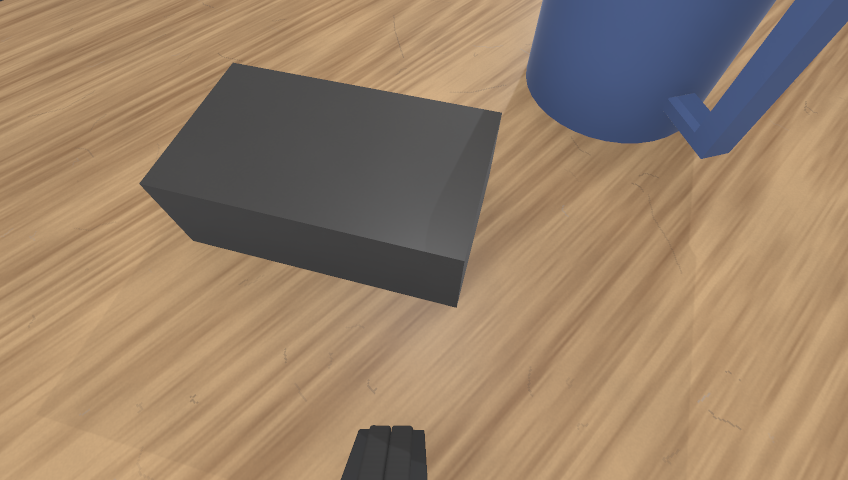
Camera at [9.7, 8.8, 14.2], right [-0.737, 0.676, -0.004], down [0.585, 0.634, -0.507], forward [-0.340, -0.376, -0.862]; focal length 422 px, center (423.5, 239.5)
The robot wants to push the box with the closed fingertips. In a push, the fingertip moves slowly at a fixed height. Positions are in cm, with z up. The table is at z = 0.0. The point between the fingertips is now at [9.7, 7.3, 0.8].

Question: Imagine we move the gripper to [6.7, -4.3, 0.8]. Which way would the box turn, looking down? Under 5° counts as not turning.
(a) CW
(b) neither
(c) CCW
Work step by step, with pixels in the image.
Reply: The push goes from [391, 445] to [265, 163].
In the image, it goes mostly up.
The center of mass is at [339, 179]. Projected to the push's height, it's at [344, 196].
The push's line passes left of the center of mass.
Pushing up, left of the center of mass, turns it clockwise.
Answer: a
